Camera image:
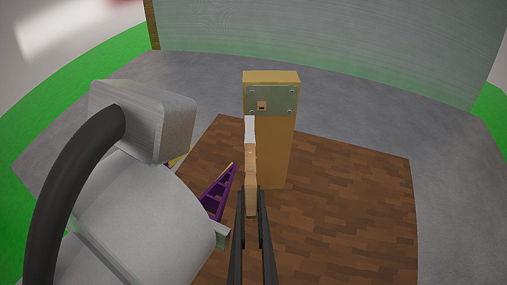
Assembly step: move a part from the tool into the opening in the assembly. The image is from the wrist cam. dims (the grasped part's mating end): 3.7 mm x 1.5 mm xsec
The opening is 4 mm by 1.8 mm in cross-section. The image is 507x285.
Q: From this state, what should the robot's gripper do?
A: Shift the part 11 mm right and 2 mm to the far side. Then guide it straight in.

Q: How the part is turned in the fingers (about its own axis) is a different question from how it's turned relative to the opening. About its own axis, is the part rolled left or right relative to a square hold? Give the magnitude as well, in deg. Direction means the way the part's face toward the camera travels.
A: Hard to tell from this view: probably between 31° left and 37° right. I'd look again from closer, or from another side.

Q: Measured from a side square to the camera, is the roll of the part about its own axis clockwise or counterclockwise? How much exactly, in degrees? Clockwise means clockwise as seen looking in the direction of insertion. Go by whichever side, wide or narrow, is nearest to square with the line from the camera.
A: Can't tell exactly from this view: somewhere between 58° clockwise and 10° counterclockwise. I'd look again from closer, or from another side.
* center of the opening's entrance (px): (261, 108)
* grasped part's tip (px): (249, 113)
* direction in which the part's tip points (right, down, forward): [-0.02, -0.70, 0.72]
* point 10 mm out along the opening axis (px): (262, 114)
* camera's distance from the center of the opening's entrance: 20.2 cm
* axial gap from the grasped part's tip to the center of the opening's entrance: 9 mm
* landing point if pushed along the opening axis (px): (249, 107)
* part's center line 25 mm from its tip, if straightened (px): (249, 132)
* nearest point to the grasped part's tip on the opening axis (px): (262, 114)
